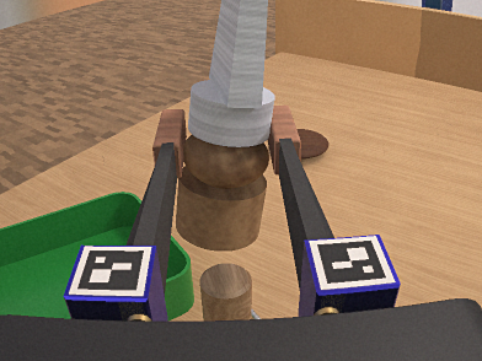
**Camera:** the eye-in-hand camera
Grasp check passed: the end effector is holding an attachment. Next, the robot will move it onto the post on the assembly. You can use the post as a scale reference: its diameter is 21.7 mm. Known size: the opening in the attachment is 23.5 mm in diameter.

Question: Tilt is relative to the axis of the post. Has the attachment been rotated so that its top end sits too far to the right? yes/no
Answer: yes
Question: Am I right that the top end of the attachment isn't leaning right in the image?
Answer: No
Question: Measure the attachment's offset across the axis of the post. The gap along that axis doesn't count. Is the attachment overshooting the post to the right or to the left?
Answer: left
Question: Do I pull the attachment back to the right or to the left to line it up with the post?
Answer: right
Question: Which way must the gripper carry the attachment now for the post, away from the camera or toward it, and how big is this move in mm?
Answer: Toward the camera, 4.6 mm.
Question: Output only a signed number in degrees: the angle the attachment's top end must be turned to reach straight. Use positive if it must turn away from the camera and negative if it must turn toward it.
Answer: -4
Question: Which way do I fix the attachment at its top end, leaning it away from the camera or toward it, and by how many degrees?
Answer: Toward the camera, 4°
